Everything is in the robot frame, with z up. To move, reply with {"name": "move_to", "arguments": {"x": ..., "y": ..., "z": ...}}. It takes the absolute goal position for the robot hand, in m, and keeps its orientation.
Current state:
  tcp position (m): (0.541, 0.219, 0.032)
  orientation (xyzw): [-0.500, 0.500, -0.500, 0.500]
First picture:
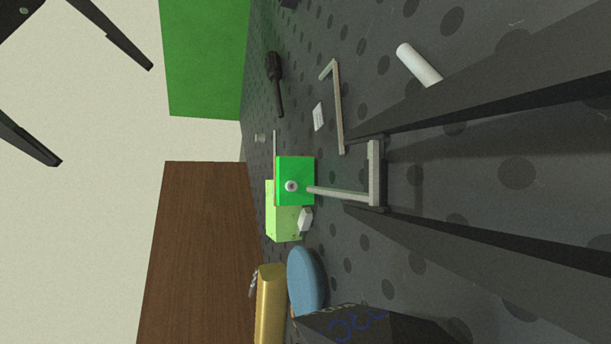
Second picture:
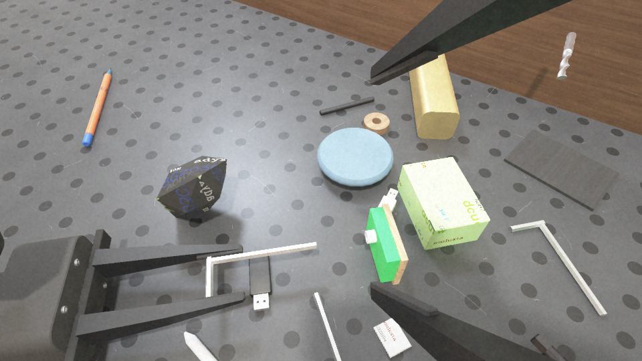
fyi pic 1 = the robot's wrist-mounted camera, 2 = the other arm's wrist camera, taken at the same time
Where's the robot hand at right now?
(0.541, 0.219, 0.032)
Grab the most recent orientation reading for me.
[-0.500, 0.500, -0.500, 0.500]
